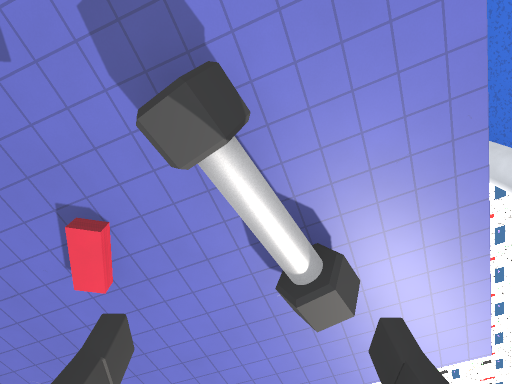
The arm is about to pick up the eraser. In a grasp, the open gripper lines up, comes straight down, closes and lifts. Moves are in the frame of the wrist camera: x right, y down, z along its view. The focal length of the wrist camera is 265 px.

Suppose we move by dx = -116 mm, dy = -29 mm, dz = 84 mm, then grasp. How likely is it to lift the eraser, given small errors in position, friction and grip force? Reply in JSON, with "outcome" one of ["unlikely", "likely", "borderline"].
{"outcome": "likely"}

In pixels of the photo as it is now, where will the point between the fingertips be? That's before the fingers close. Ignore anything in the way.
(83, 224)

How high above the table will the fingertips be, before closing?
3 mm

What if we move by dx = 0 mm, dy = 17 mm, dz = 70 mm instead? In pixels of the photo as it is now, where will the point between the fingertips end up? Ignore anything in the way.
(254, 299)

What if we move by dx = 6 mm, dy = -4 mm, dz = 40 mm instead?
(265, 283)

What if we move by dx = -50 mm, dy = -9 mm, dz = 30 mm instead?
(146, 280)
